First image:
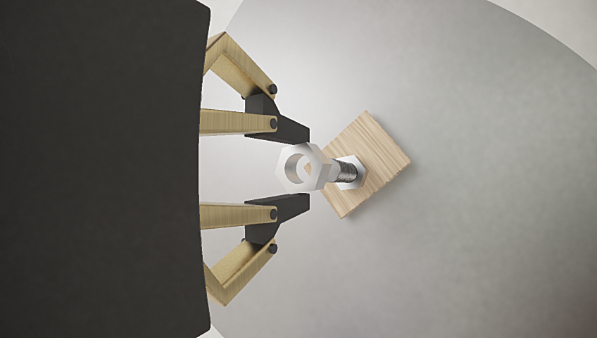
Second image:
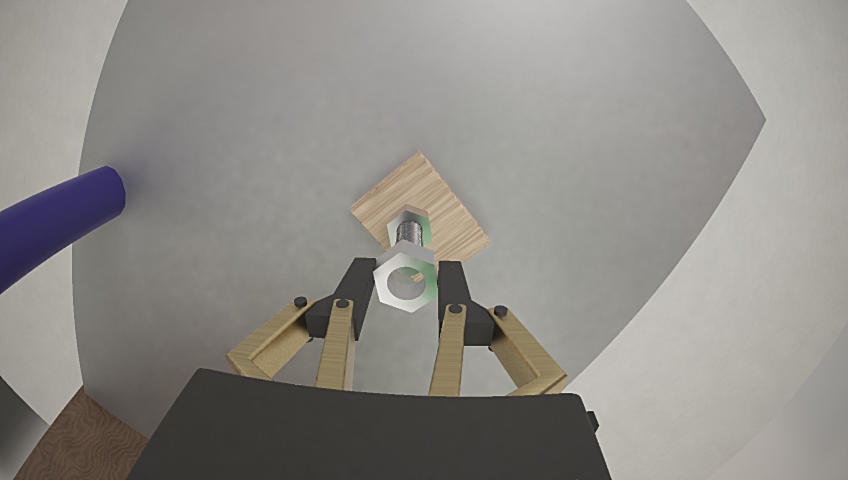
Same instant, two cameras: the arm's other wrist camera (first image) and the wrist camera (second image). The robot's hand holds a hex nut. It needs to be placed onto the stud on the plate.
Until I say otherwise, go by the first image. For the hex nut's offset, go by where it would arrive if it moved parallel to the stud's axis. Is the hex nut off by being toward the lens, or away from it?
Away from the lens, 5.7 mm.
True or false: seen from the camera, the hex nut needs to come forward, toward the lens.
True
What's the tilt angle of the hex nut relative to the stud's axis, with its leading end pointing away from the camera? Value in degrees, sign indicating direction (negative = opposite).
1
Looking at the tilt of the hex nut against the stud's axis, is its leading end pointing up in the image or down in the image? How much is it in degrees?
3° up
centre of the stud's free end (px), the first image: (328, 170)
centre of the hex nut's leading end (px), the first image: (308, 168)
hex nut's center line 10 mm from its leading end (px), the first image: (300, 168)
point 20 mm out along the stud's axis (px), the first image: (315, 168)
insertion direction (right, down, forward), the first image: [0.47, 0.05, 0.88]
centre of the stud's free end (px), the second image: (408, 263)
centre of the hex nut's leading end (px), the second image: (408, 268)
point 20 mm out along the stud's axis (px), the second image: (408, 283)
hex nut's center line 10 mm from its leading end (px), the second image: (406, 279)
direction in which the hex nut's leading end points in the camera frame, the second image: [0.03, -0.39, 0.92]
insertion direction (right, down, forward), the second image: [-0.02, -0.39, 0.92]
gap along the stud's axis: 16.9 mm
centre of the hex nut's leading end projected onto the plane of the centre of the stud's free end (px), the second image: (408, 252)
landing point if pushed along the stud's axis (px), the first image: (320, 170)
